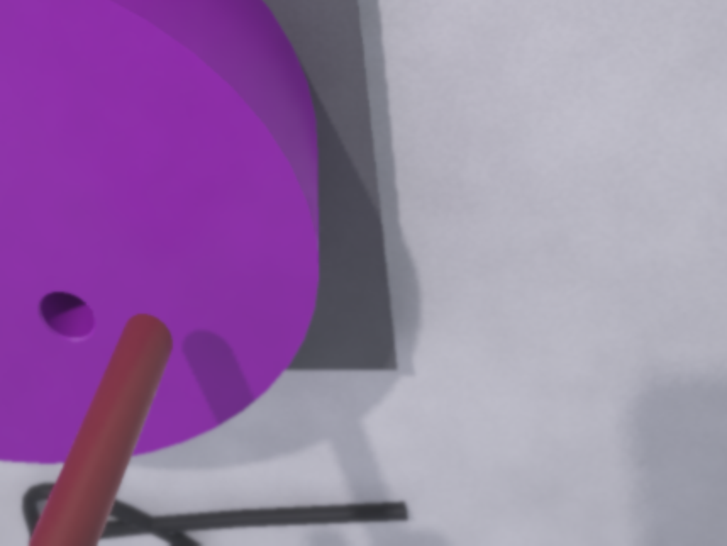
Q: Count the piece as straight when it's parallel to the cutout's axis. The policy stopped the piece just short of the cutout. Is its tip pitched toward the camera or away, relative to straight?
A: Its tip is pitched away from the camera.

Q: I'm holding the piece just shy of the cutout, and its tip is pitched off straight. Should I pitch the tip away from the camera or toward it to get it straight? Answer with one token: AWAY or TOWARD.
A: TOWARD

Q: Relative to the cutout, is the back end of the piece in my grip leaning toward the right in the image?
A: No

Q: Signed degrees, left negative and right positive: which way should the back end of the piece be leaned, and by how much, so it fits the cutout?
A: +11°

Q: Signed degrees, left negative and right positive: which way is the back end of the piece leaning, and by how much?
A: -11°

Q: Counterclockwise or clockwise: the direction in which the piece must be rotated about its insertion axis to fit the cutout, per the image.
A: counterclockwise

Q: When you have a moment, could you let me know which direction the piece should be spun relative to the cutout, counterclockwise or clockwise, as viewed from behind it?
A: Counterclockwise

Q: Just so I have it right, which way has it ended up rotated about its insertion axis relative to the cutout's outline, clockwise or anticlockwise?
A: Clockwise

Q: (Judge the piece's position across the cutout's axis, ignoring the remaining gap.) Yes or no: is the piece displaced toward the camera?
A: Yes

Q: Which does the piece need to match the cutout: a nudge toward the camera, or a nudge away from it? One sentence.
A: It needs a nudge away from the camera.

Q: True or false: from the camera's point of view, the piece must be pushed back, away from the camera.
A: True

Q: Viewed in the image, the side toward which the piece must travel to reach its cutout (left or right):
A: Left

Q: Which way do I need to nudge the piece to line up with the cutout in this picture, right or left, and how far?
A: Left, 10.7 mm
